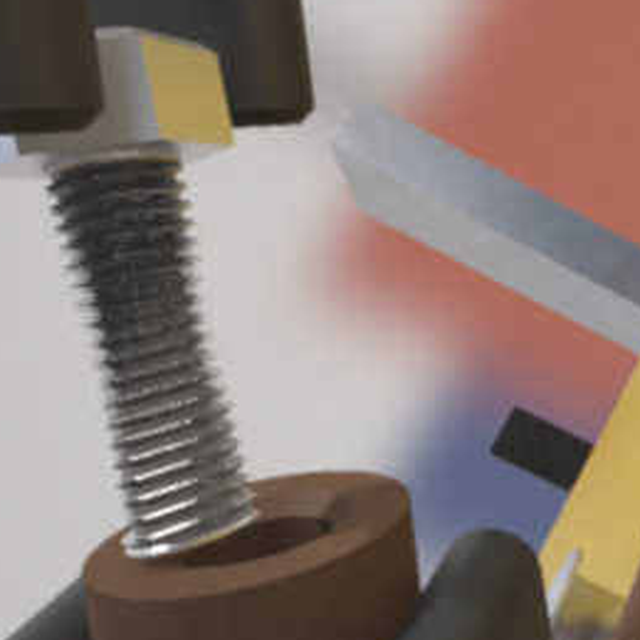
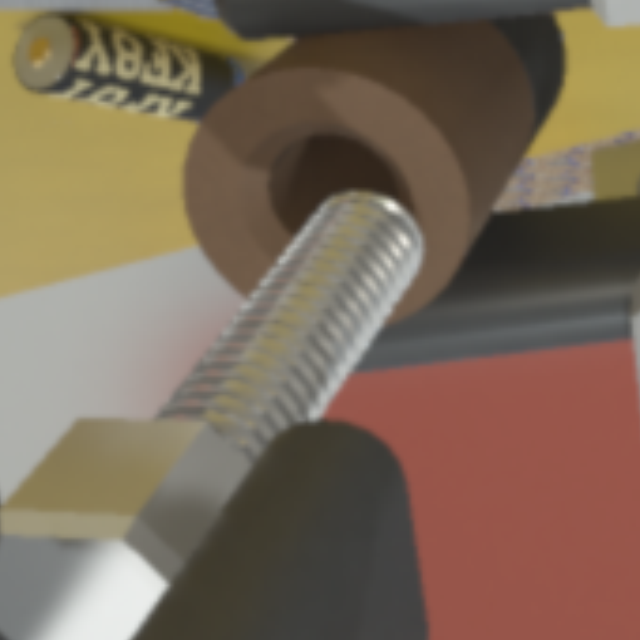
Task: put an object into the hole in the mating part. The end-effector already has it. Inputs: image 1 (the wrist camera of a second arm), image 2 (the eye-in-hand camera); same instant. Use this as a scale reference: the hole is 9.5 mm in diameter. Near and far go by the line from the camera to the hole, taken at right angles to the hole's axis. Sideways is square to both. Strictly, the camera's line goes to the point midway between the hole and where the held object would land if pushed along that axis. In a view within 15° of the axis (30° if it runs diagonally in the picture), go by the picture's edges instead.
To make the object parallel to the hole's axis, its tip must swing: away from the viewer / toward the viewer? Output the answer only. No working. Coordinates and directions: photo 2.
Away
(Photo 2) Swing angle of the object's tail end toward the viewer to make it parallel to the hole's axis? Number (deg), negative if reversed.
10
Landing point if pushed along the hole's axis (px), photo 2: (375, 231)
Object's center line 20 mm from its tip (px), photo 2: (227, 435)
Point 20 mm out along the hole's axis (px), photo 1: (217, 245)
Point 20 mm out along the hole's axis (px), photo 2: (193, 355)
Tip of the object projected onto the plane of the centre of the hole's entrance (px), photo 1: (196, 547)
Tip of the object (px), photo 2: (371, 236)
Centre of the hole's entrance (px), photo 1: (257, 525)
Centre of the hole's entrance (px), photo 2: (326, 203)
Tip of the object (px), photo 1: (194, 537)
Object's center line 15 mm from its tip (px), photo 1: (147, 319)
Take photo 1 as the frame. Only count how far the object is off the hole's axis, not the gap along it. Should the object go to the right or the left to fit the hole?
It should go to the right.
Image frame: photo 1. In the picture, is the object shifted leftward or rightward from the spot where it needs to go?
It's shifted leftward.
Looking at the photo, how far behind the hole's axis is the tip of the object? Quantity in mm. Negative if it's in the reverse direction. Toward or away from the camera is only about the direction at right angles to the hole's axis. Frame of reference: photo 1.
-1.2
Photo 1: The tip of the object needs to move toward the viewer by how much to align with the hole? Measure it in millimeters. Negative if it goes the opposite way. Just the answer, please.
-1.2
